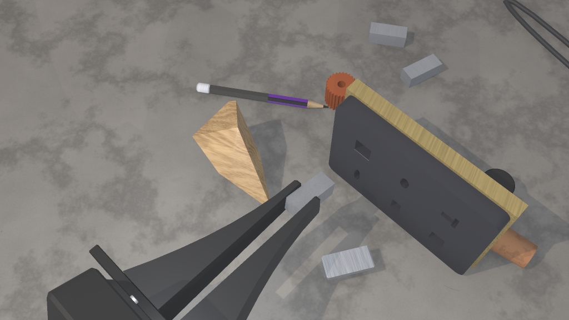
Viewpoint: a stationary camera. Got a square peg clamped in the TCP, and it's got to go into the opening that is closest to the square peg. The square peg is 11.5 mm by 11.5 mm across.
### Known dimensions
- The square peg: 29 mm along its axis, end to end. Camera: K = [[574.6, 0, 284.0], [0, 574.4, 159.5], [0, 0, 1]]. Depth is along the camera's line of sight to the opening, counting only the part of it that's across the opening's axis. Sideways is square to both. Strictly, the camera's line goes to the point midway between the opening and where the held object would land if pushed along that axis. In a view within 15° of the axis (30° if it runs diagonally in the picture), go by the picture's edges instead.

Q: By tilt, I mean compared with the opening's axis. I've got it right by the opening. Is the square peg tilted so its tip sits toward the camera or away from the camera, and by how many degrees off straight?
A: Tip away from the camera, 9°
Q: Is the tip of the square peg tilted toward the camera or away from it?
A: away
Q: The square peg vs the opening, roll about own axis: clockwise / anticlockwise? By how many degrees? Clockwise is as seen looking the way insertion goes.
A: anticlockwise, 3°
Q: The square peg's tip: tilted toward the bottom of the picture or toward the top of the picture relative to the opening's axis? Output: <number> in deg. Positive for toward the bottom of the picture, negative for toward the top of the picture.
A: 6
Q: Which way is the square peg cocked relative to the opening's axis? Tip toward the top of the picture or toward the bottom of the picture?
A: down
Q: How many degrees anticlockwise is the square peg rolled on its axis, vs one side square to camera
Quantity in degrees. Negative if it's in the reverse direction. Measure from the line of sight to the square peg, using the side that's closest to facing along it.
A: 22
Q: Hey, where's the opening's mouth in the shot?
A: (362, 150)
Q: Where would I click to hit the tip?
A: (326, 182)
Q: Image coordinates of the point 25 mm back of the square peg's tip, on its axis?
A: (297, 205)
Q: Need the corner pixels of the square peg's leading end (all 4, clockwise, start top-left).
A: (321, 171), (335, 183), (332, 194), (318, 182)
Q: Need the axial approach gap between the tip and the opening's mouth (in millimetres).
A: 31 mm
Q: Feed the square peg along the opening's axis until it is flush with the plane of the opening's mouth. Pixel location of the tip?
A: (360, 150)
